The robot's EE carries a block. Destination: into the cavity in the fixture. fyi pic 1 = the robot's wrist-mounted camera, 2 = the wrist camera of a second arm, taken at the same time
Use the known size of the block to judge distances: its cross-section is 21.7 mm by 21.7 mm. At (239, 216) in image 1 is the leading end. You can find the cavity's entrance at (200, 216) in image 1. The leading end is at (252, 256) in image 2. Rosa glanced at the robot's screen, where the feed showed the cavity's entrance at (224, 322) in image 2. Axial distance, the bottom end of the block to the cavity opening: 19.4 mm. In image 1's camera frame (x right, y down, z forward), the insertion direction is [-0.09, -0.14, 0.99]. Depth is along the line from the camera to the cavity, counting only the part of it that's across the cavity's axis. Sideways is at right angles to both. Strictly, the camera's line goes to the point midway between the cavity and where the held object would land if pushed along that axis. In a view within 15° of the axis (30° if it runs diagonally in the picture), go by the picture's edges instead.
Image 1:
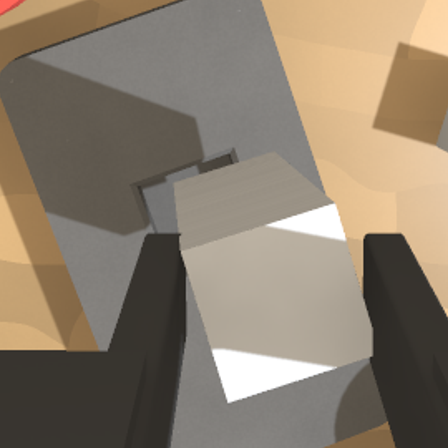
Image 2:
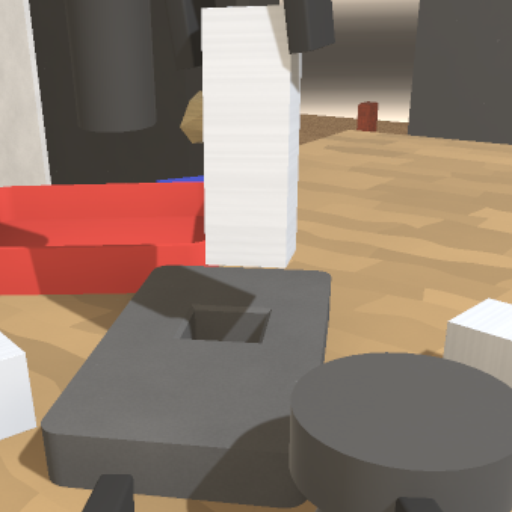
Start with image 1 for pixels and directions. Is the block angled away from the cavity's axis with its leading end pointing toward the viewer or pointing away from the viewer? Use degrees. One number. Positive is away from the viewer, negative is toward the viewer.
5
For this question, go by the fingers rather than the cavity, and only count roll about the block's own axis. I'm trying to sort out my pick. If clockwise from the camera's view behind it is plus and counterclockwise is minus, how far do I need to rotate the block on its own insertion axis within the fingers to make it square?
17°
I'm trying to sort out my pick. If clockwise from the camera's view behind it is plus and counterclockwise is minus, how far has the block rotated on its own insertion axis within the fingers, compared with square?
-17°
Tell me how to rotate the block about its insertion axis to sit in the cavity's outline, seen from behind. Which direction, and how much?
Counterclockwise, 2 degrees
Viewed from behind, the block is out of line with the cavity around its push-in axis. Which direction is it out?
Clockwise
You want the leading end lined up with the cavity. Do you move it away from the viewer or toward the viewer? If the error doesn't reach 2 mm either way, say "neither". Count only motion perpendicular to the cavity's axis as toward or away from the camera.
away
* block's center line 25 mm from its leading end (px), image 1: (251, 243)
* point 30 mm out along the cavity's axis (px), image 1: (212, 257)
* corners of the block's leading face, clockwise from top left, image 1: (173, 182), (274, 151), (304, 250), (204, 282)
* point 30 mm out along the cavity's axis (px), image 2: (222, 221)
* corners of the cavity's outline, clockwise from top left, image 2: (194, 306), (267, 309), (257, 341), (178, 336)
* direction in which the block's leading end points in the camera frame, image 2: [0.02, 0.93, 0.37]
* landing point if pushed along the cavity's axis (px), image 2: (252, 320)
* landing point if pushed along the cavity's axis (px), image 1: (228, 193)
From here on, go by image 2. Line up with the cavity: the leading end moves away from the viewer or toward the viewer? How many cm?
0.1 cm toward
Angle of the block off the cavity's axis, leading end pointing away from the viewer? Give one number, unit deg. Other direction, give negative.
-5
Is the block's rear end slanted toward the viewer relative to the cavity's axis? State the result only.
no
